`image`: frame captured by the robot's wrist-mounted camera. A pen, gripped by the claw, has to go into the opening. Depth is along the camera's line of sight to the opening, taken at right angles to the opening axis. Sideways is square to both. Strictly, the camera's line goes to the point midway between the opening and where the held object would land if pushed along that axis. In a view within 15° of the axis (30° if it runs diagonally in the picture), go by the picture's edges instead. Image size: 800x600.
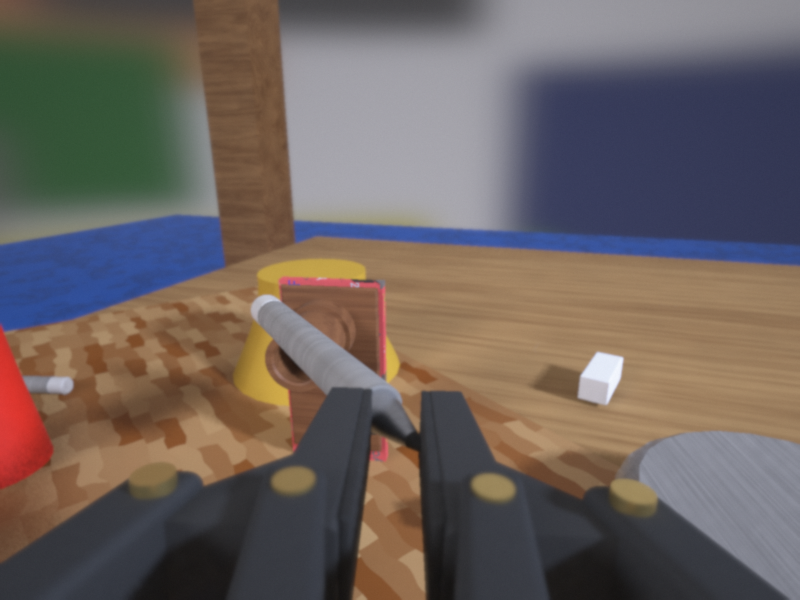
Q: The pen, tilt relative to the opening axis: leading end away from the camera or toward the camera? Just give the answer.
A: away
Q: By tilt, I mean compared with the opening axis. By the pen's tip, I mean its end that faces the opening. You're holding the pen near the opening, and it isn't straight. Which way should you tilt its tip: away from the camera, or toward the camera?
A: toward
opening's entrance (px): x=295, y=362
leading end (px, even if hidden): x=265, y=308
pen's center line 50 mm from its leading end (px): x=315, y=353
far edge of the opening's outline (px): x=280, y=376
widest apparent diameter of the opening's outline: 47 px
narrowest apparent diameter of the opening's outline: 40 px
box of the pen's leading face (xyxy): [253, 297, 277, 320]
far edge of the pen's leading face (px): x=258, y=318
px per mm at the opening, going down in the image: 2.8
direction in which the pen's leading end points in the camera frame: [-0.49, -0.21, 0.85]
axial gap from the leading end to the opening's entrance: 4.4 mm
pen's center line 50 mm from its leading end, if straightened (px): x=177, y=375
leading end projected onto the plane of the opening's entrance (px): x=271, y=304
